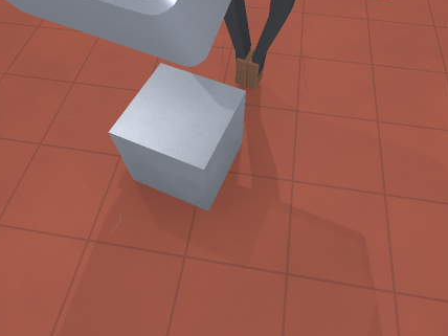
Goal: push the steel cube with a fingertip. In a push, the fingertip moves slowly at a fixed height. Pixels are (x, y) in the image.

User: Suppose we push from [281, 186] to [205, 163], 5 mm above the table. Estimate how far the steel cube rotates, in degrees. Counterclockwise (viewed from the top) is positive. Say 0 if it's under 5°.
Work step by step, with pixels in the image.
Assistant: In the image, it goes mostly left.
The center of mass is at [185, 138]. Projected to the push's height, it's at [188, 157].
The push's line passes through the center of mass.
Pushing left, through the center of mass, slides it with almost no turn.
Answer: 0
